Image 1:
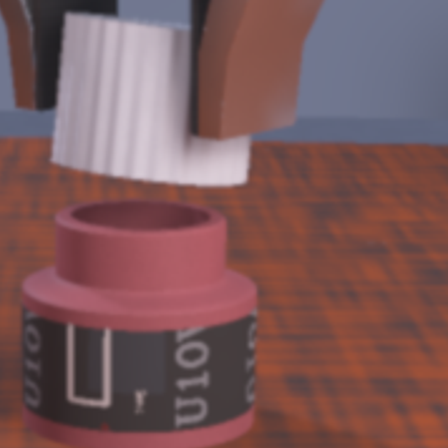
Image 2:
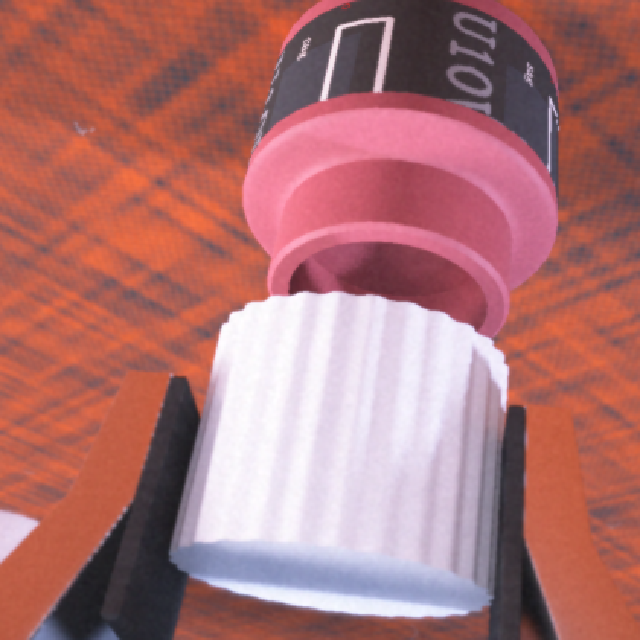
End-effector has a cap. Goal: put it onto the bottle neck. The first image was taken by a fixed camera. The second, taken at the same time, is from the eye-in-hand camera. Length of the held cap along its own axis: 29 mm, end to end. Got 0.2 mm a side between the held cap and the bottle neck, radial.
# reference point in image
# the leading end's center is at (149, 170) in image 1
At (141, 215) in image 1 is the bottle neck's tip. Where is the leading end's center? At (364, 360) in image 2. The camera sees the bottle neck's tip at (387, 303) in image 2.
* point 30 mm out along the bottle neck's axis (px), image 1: (142, 64)
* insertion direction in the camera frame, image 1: [-0.04, 0.96, 0.26]
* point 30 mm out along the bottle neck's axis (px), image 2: (358, 510)
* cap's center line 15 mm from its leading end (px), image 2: (347, 470)
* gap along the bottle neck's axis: 9.3 mm
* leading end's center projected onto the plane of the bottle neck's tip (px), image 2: (372, 302)
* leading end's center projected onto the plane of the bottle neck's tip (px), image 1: (149, 216)

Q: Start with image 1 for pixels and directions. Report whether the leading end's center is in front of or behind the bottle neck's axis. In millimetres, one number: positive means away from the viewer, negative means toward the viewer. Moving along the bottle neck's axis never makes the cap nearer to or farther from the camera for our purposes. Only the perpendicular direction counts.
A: -1.3

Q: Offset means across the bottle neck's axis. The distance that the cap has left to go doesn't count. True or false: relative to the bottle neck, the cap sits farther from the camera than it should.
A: False

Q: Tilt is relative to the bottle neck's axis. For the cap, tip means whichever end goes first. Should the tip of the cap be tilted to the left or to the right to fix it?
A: The tip should be tilted to the right.

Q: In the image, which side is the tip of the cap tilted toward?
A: Left

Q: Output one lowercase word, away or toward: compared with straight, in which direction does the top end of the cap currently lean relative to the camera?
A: away

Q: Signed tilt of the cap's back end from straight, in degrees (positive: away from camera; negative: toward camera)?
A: +4.9°
